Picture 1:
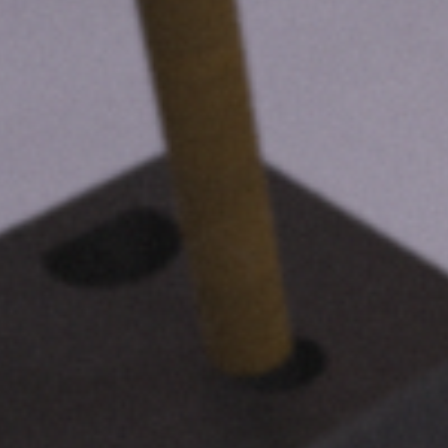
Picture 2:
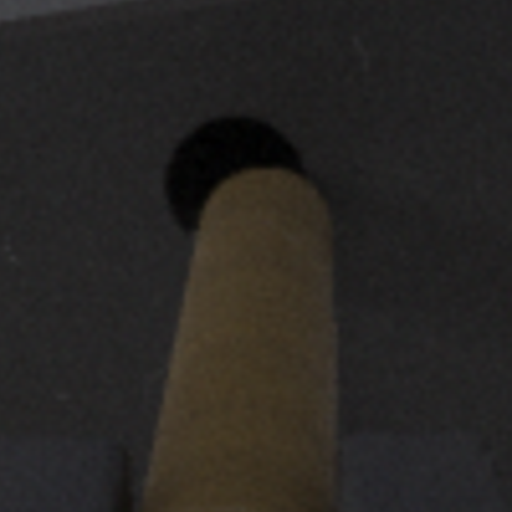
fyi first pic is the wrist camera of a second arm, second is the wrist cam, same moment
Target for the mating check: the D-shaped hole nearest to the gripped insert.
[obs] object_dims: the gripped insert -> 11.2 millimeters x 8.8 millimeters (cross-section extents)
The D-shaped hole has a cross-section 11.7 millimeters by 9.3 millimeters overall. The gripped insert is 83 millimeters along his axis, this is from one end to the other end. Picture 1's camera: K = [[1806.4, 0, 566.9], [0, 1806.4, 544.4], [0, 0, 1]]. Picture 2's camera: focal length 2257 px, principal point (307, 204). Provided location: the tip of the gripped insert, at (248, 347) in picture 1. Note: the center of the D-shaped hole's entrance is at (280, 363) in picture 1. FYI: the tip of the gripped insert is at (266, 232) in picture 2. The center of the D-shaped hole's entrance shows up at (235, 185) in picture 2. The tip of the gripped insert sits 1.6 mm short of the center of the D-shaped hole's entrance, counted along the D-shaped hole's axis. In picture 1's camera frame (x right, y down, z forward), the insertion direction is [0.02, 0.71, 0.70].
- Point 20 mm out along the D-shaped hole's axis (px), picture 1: (259, 236)
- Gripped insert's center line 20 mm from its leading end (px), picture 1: (226, 221)
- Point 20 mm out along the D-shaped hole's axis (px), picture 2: (224, 254)
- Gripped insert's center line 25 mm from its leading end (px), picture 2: (257, 320)
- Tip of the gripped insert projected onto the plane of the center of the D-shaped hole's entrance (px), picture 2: (266, 227)
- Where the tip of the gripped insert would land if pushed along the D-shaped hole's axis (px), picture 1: (250, 356)
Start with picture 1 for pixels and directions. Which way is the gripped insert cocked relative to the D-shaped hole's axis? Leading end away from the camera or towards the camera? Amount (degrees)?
1° away
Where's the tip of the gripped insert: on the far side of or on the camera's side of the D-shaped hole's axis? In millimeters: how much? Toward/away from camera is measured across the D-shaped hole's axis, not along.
2.4 mm to the far side
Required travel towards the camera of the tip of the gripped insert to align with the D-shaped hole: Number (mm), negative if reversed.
2.4
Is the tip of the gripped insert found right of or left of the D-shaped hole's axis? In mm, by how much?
3.8 mm left
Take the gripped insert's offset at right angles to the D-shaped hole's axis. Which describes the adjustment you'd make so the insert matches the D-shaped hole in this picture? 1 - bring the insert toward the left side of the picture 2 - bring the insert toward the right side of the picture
2
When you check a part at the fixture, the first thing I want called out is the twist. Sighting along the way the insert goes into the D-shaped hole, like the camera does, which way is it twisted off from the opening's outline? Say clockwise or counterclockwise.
clockwise
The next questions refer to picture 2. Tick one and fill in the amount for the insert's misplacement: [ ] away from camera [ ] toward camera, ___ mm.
Away from camera, 3.3 mm
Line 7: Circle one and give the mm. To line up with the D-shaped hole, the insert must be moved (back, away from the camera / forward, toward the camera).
Forward, toward the camera, 3.3 mm
